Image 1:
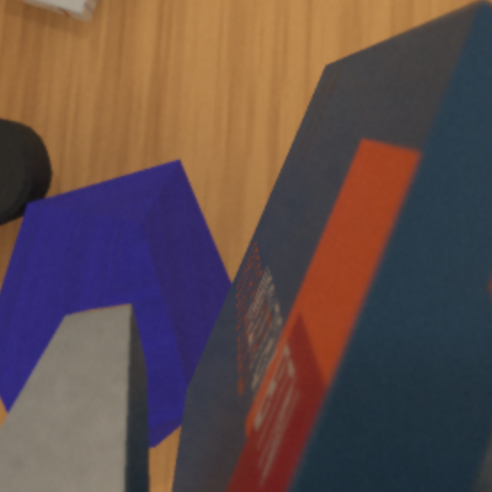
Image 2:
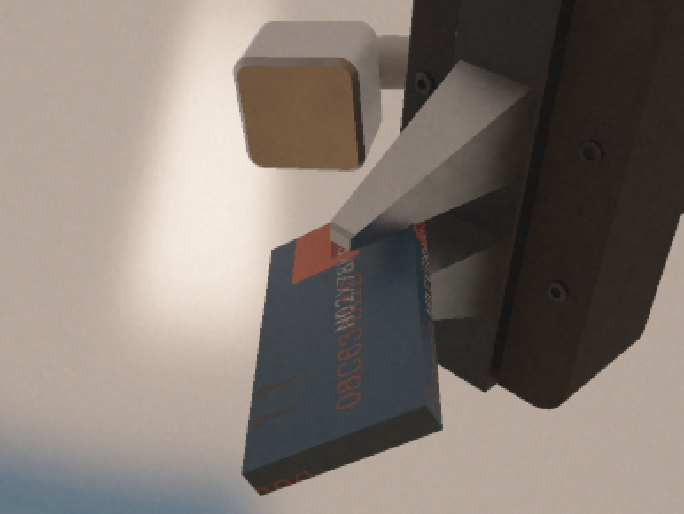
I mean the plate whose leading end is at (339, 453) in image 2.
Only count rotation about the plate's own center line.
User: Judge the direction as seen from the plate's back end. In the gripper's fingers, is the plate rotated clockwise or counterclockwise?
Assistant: clockwise

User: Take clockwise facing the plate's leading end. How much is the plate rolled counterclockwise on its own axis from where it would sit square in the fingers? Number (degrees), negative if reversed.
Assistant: 32
